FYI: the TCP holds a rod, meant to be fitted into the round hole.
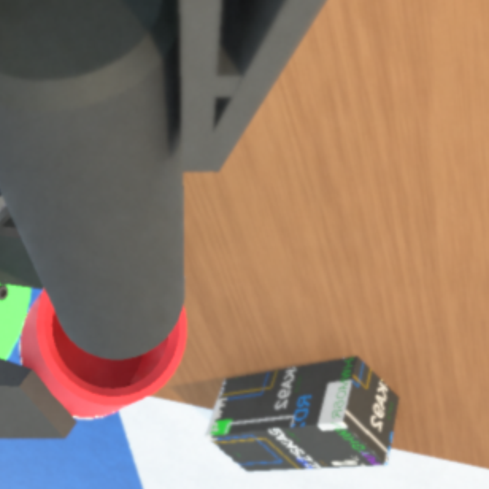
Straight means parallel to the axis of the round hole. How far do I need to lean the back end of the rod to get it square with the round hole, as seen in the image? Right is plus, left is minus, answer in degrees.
20°

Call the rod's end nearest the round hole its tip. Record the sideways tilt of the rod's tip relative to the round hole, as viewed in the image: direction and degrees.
Right, 20°

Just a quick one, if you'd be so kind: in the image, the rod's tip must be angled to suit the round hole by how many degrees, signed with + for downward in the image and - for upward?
-5°

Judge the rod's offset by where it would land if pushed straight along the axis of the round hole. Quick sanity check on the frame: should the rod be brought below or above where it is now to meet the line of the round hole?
Below

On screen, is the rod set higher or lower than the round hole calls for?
higher

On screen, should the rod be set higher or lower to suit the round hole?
lower

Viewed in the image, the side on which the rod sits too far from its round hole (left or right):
Left

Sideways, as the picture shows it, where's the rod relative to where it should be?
Too far left

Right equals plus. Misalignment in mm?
-2.3 mm
